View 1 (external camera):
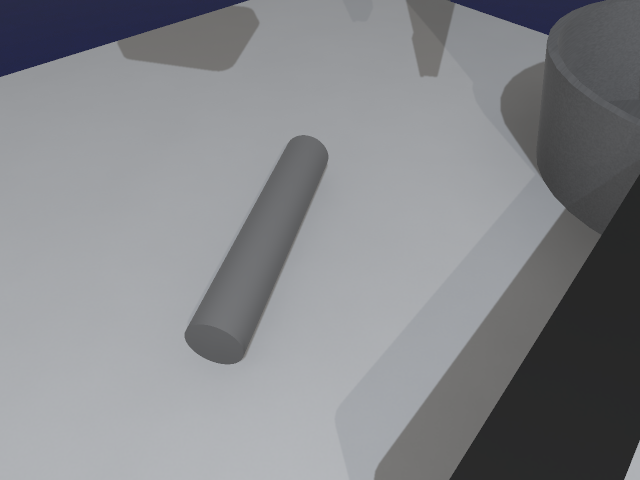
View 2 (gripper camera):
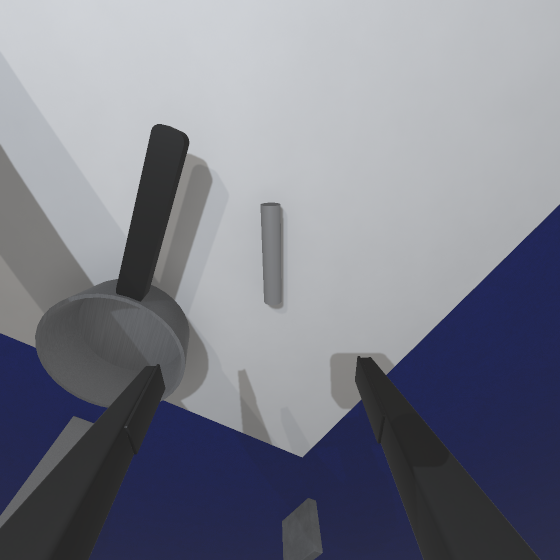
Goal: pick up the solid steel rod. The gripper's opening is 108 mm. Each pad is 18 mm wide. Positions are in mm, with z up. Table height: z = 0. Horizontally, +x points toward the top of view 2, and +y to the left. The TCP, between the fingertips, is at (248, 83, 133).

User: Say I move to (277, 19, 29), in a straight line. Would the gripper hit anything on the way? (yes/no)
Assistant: no

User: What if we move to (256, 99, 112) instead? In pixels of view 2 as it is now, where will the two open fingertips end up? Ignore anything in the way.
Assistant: (145, 341) and (322, 334)

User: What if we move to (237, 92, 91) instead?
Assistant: (172, 346) and (326, 340)

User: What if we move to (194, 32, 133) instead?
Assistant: (258, 439) and (425, 431)

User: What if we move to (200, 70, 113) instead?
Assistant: (203, 408) and (358, 401)

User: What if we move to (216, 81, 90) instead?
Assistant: (193, 367) and (339, 361)

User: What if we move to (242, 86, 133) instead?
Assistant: (158, 383) and (349, 375)

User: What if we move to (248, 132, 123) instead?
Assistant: (83, 366) and (268, 358)
